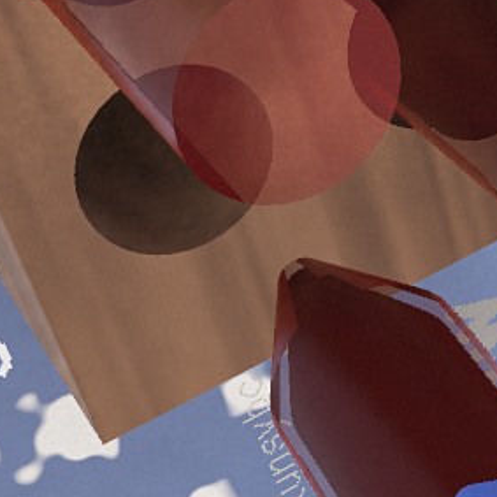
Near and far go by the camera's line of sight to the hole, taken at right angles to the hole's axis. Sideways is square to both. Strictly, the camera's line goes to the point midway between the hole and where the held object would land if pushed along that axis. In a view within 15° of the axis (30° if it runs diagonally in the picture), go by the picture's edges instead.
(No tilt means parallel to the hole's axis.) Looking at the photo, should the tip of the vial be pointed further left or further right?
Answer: It should be pointed further left.

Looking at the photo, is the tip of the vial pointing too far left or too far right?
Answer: It's pointing too far right.

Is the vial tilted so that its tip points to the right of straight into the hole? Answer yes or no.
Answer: yes

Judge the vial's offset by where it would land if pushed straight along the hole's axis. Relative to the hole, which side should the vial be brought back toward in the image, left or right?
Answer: Left

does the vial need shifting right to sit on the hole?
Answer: no

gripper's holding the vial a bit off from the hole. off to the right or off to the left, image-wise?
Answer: to the right
